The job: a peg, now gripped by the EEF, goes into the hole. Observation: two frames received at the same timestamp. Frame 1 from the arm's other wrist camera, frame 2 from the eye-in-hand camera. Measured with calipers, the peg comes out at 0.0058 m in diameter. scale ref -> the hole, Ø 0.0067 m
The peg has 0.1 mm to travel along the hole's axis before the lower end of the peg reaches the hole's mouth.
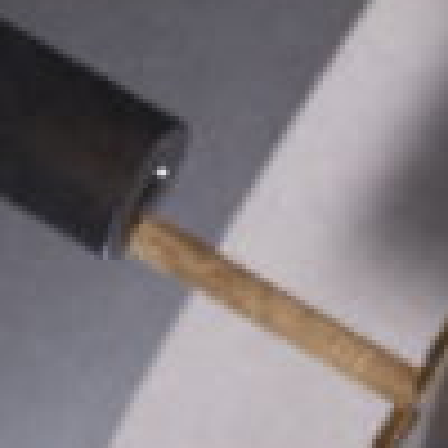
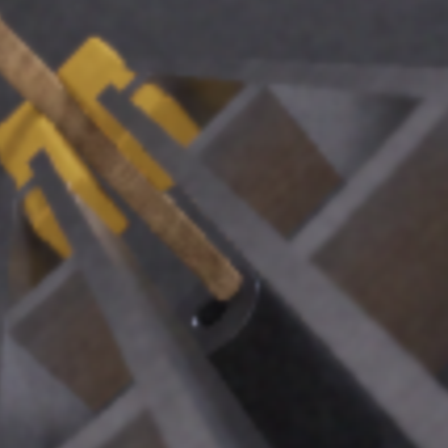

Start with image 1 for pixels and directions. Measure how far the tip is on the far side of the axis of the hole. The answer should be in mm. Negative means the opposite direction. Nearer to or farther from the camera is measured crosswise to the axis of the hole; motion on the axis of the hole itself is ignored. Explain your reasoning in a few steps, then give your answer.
Image 1: tip at (134, 228), hole at (149, 193)
Image 2: tip at (231, 289), hole at (210, 310)
Let g be the gap along the axis, d the offset away from image 1's camera, and s the offset downward in image 1
s ≈ 4.8 mm
In image 1 it looks 0.6 mm out along the axis: 0.98 g + 0.22 d = 0.6
In image 2 it looks -5.2 mm across the axis (down is positive): -0.41 d - 0.91 s = -5.2
Solving: g = 0.2 mm, d = 2.0 mm
Final answer: 2.0
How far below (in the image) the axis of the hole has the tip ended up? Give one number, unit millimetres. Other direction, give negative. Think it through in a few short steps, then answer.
Tip at (134, 228), hole at (149, 193)
Gap along the axis ≈ 0.1 mm
Pushed straight in, it lands at (133, 228)
Its miss has a component of 37.5 px toward the bottom of the picture
Scale that way ≈ 7.78 px/mm
Offset = 37.5 / 7.78 = 4.8 mm
Final answer: 4.8
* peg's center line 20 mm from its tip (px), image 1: (264, 304)
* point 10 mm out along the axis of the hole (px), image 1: (214, 231)
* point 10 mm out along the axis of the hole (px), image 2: (178, 277)
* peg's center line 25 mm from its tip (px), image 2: (148, 201)
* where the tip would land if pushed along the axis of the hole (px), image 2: (231, 289)
